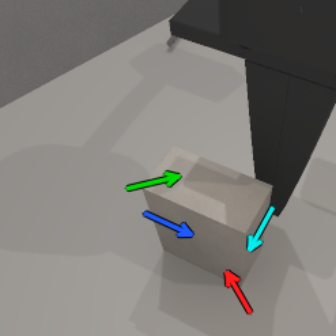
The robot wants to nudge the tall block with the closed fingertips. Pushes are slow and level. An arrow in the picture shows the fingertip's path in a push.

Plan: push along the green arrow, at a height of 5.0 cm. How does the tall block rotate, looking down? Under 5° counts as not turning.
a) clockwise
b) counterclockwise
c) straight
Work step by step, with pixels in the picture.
The push goes from (128, 188) to (178, 176).
In the picture, it goes mostly right.
The center of mass is at (210, 222). Projected to the push's height, it's at (208, 202).
The push's line passes above the center of mass.
Pushing right, above the center of mass, turns it clockwise.
Answer: a
